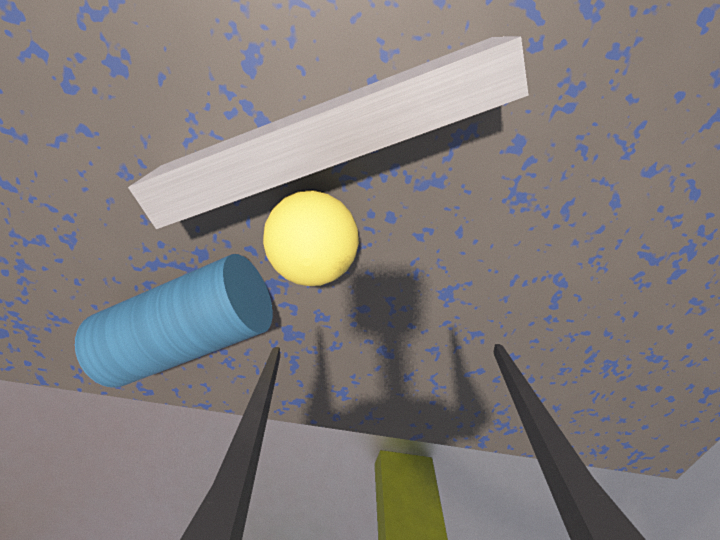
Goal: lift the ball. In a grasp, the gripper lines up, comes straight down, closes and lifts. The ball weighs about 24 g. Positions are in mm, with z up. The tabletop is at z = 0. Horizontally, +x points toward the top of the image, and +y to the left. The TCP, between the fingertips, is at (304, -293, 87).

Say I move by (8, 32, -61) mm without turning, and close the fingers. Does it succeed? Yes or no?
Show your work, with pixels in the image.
Open fingertips: (228, 244) and (383, 242)
Their height above the table: 26 mm
Way in: clear.
The fingers overlap it by 17 mm from their tips.
Width at the pads: 41 mm
Once gripped, the pads press on it about 10° from head-on.
Weight: about 24 g
Center of mass: (311, 239), 0 mm horizontally from the middle of where it's gripped
The pads can hold that.
Answer: Yes
